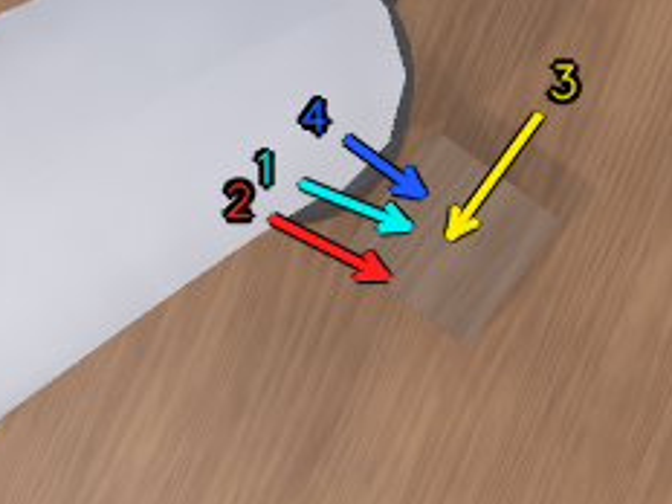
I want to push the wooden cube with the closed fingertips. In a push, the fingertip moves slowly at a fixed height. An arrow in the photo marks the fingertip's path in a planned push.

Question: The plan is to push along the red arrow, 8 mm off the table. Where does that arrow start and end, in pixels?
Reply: From (273, 219) to (384, 275)

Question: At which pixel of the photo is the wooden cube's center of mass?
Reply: (448, 239)

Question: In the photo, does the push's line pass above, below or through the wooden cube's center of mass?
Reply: Below it

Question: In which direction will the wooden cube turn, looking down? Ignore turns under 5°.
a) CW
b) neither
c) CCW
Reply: c
